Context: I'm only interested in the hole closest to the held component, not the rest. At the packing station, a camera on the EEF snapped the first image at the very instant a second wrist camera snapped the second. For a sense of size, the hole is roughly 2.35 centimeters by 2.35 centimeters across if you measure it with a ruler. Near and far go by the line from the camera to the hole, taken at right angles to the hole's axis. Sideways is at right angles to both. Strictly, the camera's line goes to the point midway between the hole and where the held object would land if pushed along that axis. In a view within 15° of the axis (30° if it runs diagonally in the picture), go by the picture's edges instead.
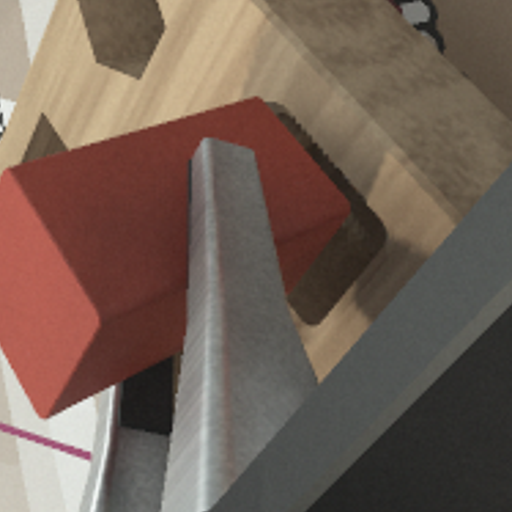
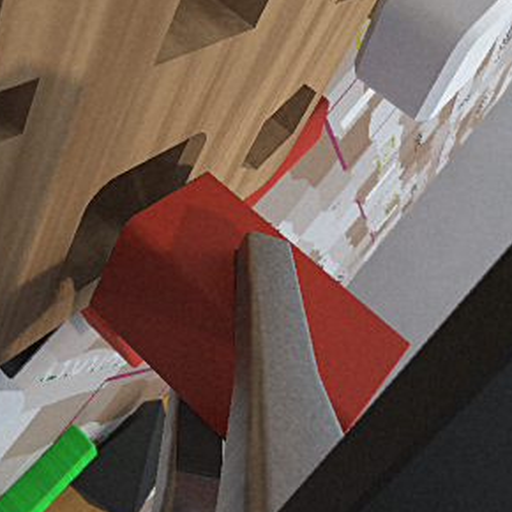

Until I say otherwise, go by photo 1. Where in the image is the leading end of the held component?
(270, 196)
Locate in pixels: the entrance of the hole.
(287, 223)
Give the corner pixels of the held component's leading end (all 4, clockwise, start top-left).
(256, 91), (355, 207), (284, 300), (199, 186)
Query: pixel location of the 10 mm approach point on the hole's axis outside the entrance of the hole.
(238, 245)
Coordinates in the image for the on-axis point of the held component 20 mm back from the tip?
(162, 239)
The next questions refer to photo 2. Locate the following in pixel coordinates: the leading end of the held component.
(149, 237)
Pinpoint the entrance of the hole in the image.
(130, 217)
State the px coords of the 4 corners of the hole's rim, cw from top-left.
(99, 193), (202, 138), (154, 236), (55, 300)
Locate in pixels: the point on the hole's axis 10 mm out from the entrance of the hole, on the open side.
(176, 260)
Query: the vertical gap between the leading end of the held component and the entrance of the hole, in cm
0.30
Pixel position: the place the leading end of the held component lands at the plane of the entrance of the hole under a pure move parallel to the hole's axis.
(136, 225)
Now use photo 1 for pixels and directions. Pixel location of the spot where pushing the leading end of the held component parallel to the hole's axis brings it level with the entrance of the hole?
(284, 190)
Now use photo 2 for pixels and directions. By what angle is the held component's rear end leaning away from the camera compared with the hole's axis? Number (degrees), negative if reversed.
0
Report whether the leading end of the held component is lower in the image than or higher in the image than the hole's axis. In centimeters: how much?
0.03 cm lower
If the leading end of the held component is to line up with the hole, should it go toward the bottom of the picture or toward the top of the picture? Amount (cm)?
0.03 cm up
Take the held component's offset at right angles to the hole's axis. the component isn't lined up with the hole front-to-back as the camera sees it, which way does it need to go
forward, toward the camera
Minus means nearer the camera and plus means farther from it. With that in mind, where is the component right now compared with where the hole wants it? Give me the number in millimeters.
+4.8 mm
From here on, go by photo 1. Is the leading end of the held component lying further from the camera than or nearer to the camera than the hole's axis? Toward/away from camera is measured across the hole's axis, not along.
nearer
